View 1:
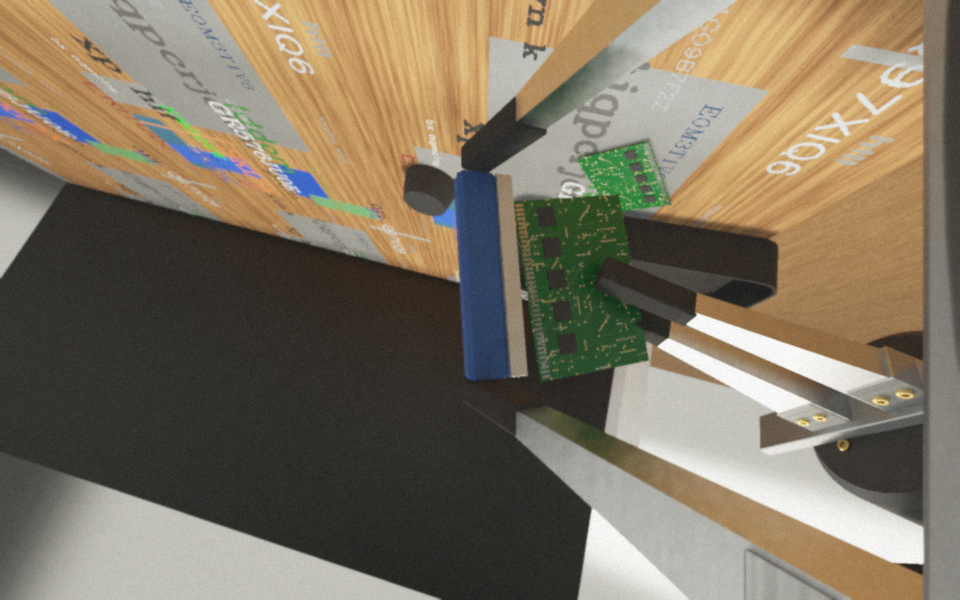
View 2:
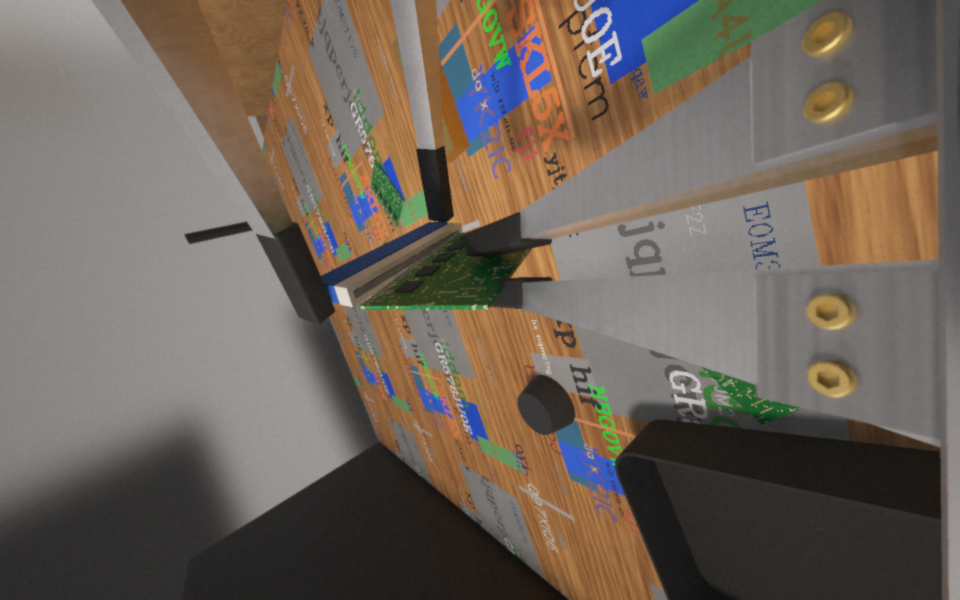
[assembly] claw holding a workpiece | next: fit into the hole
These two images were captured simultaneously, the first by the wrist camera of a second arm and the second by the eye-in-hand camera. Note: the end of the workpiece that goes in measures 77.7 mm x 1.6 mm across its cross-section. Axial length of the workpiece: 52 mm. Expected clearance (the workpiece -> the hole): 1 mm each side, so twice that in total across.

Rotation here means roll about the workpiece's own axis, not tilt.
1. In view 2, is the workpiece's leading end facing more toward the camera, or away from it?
away

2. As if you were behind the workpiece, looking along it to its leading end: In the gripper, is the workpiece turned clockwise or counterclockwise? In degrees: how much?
counterclockwise, 27 degrees

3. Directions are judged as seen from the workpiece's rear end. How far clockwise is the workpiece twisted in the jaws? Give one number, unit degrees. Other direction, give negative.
-27

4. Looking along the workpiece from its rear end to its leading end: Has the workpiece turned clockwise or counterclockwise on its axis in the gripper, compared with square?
counterclockwise
